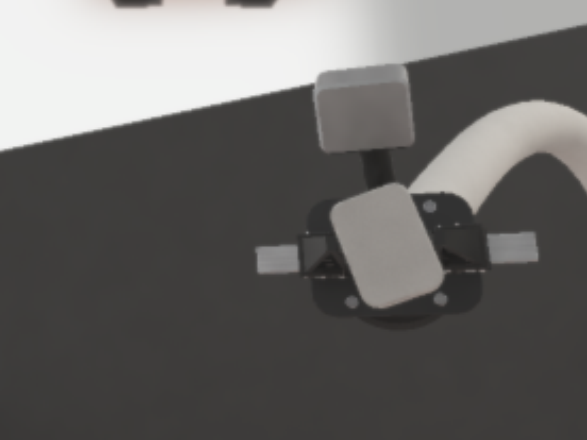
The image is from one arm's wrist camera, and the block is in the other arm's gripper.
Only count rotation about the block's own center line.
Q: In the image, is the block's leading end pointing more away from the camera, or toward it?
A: toward
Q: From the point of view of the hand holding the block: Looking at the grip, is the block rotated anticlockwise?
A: no
